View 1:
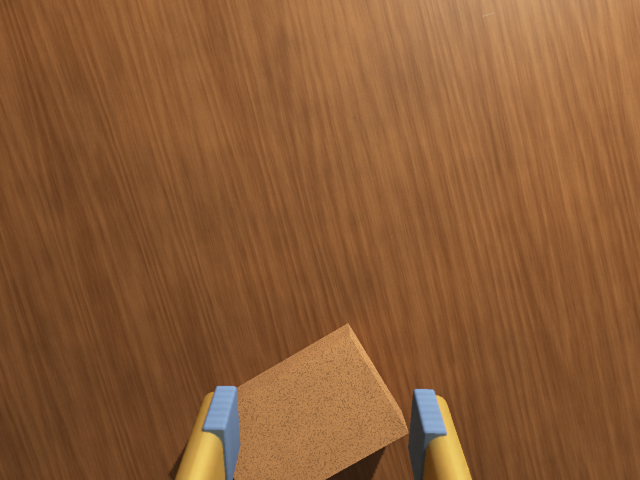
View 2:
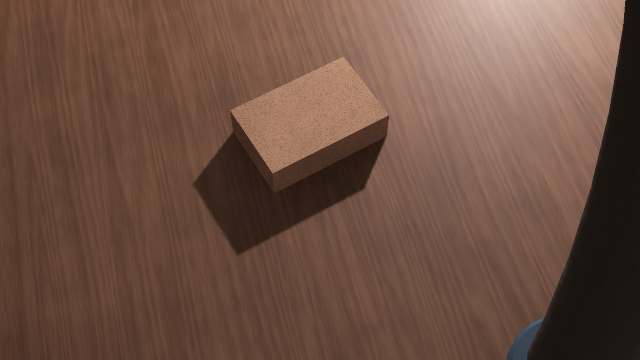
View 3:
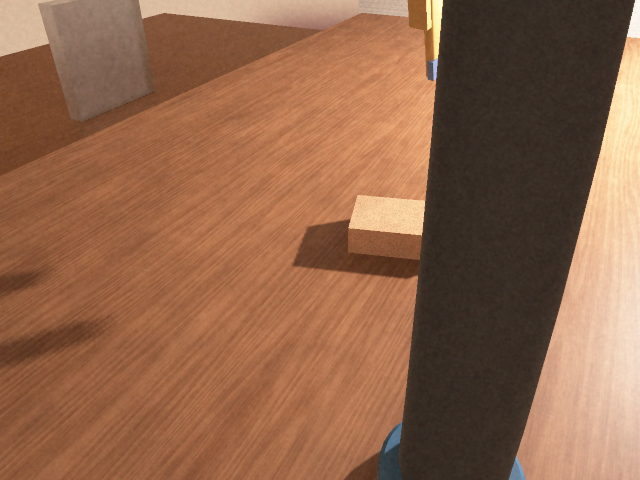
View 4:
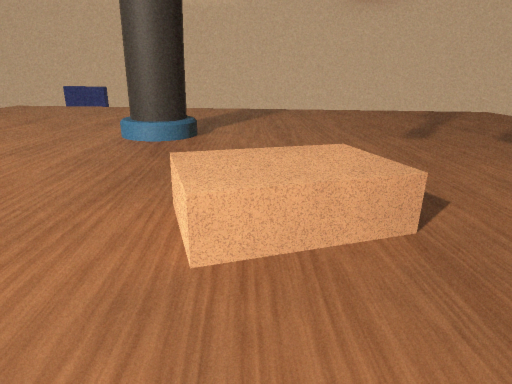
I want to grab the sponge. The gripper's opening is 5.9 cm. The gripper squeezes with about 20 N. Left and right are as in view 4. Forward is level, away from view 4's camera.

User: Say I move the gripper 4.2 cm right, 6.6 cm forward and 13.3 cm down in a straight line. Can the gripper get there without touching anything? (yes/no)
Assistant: no
